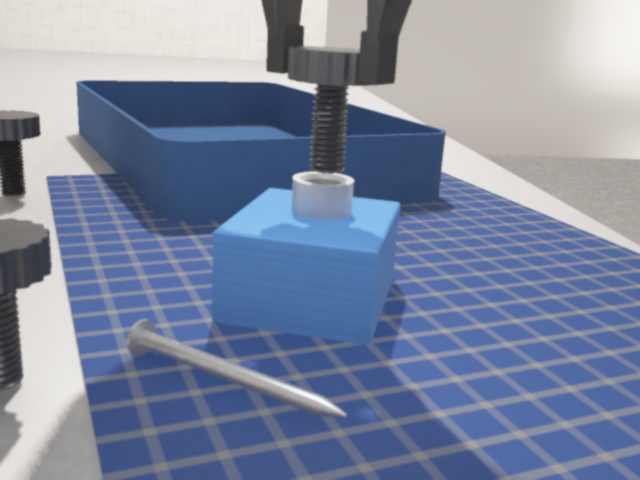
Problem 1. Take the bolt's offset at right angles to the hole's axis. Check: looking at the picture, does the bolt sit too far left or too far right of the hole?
Too far right
